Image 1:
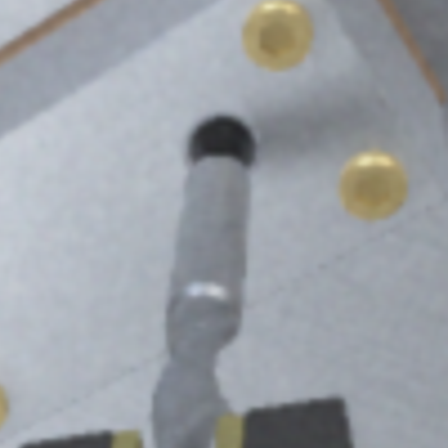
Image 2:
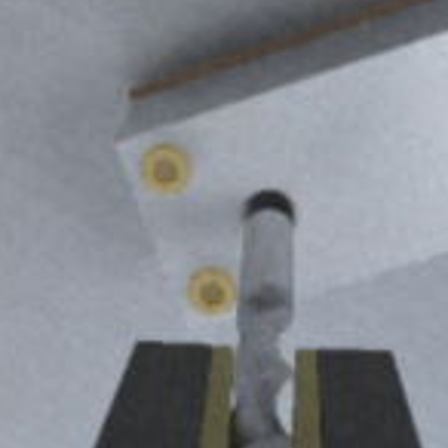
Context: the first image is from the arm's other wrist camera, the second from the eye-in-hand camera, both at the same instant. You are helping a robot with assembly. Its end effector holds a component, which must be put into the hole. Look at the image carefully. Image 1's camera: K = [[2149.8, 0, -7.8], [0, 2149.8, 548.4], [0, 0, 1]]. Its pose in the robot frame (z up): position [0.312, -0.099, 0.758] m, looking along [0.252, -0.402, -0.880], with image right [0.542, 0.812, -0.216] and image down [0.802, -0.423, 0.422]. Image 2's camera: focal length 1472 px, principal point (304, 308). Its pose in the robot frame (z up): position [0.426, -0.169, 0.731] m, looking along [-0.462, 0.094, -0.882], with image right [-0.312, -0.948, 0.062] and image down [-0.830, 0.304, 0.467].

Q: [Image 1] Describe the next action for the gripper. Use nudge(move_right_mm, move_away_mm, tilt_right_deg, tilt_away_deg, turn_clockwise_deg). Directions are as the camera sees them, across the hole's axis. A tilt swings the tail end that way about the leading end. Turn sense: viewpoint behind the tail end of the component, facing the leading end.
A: nudge(0.0, -0.1, 0, 0, 0)

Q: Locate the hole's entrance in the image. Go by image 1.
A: (222, 151)

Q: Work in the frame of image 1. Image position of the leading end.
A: (218, 185)

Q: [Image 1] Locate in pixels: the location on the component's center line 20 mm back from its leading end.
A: (208, 273)

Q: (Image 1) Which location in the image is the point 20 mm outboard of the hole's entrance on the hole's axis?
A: (212, 235)

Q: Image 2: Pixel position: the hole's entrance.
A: (269, 215)

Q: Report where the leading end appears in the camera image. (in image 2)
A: (268, 232)

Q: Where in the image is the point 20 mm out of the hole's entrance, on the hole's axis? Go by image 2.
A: (268, 260)

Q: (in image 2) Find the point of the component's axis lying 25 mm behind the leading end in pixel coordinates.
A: (266, 298)

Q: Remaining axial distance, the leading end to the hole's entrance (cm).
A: 0.83 cm

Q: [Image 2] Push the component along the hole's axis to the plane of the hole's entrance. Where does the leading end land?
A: (269, 214)

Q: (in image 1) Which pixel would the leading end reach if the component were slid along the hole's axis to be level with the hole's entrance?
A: (222, 151)
